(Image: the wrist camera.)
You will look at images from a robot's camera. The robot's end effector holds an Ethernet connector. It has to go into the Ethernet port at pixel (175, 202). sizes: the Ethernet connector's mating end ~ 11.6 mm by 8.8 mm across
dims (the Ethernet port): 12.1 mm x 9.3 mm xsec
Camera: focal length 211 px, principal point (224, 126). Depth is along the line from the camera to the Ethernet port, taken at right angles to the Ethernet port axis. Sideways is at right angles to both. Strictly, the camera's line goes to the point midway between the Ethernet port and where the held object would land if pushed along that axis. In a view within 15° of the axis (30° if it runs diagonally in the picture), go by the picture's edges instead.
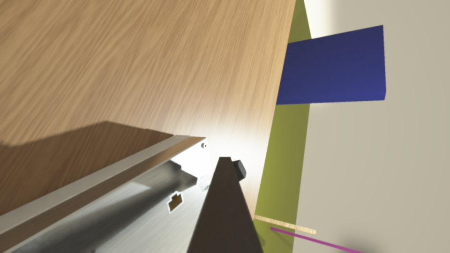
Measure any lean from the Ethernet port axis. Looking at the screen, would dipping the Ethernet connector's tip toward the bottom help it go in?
No
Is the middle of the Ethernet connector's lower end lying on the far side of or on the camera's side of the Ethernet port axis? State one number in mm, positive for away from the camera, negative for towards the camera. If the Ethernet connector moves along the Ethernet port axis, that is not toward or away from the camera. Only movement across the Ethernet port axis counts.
18.2
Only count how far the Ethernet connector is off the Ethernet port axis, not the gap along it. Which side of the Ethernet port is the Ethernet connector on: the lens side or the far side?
the far side
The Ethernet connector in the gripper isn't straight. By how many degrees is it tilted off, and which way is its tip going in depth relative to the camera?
3°, tip toward the camera
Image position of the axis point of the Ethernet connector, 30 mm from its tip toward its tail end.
(237, 170)
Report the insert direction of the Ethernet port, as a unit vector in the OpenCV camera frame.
[-0.85, -0.01, 0.53]
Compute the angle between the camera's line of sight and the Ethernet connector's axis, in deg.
63°
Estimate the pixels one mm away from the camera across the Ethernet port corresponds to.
1.0
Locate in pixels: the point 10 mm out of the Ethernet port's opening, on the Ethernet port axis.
(186, 205)
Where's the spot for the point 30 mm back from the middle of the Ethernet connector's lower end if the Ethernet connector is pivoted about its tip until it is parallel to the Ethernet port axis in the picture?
(236, 191)
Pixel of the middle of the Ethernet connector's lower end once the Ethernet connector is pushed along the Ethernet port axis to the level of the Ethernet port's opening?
(197, 183)
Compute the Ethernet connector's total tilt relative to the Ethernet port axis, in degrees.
29°
